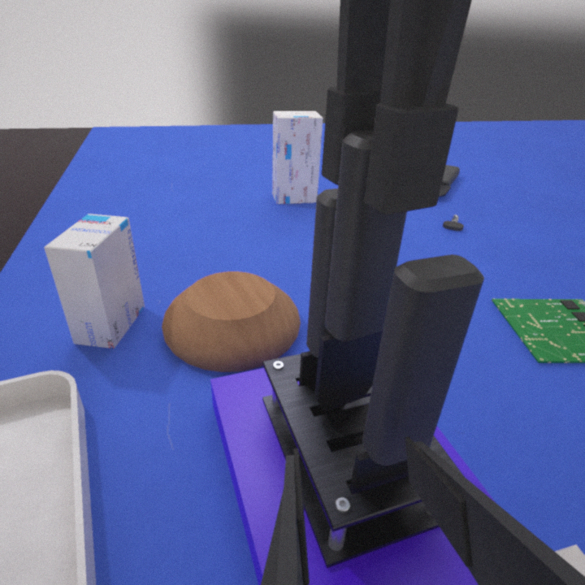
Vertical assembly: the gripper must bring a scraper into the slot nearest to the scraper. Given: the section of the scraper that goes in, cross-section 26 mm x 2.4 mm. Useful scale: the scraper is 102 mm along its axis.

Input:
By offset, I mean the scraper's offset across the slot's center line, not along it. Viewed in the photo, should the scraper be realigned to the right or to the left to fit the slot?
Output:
Right
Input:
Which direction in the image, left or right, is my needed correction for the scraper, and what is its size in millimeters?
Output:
Right, 0.7 mm
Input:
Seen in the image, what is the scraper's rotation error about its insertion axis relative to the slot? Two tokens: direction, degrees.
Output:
anticlockwise 7.0
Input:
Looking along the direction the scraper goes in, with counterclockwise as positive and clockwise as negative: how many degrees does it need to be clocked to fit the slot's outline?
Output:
-7.0°
